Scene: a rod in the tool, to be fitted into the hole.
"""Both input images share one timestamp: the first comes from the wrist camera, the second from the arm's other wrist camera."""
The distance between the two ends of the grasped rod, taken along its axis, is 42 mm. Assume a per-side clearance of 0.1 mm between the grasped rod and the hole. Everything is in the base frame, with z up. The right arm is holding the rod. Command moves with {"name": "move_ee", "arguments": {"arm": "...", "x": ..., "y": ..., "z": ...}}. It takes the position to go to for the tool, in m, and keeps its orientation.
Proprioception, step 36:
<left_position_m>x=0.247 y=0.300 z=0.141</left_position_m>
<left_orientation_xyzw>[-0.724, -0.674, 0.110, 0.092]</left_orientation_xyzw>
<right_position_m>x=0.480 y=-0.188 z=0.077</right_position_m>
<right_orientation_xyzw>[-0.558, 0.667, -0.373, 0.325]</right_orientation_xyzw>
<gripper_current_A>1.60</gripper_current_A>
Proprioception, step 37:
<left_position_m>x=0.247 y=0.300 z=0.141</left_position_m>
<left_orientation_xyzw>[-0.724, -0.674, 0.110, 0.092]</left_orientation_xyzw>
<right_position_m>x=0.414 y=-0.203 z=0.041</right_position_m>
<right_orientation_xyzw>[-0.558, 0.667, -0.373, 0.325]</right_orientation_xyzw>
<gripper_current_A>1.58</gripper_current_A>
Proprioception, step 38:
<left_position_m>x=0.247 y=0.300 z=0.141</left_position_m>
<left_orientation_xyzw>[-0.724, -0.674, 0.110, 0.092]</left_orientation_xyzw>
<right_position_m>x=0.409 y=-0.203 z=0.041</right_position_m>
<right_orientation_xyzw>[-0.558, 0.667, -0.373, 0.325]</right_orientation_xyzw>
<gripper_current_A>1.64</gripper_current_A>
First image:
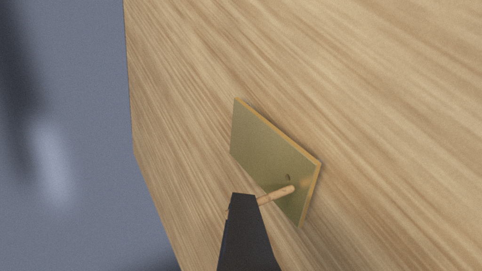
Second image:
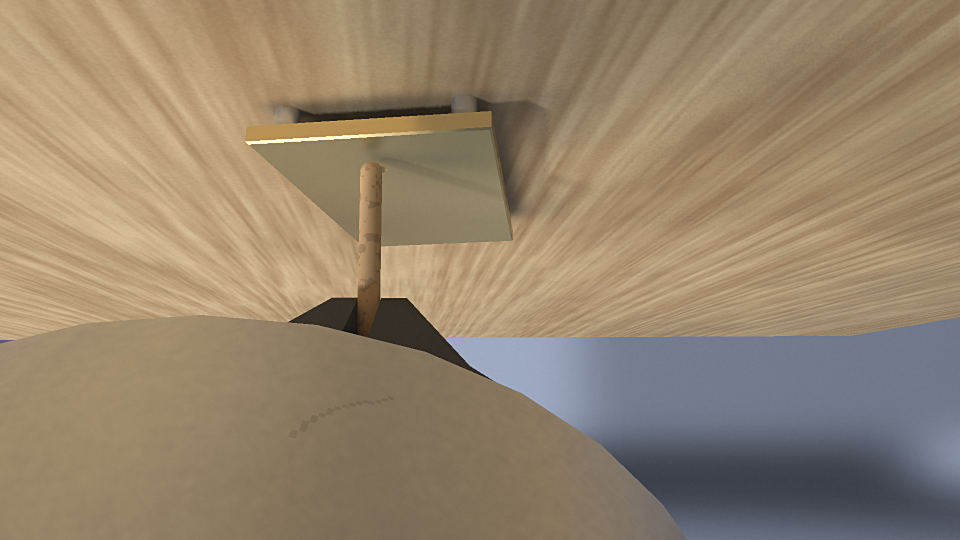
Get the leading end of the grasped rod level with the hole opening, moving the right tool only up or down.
{"name": "move_ee", "arguments": {"arm": "right", "x": 0.409, "y": -0.203, "z": 0.040}}
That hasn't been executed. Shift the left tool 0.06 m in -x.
{"name": "move_ee", "arguments": {"arm": "left", "x": 0.187, "y": 0.300, "z": 0.141}}
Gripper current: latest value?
1.64 A
